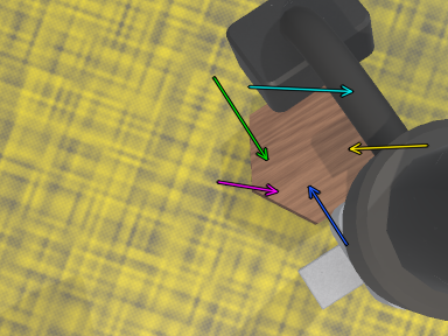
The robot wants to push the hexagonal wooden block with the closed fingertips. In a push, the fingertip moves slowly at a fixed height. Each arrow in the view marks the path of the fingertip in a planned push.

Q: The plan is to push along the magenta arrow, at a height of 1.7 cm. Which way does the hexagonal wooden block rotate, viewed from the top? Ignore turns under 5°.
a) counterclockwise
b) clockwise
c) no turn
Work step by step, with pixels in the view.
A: The push goes from (218, 182) to (276, 191).
In the view, it goes mostly right.
The center of mass is at (313, 151).
The push's line passes below the center of mass.
Pushing right, below the center of mass, turns it counterclockwise.
Answer: a
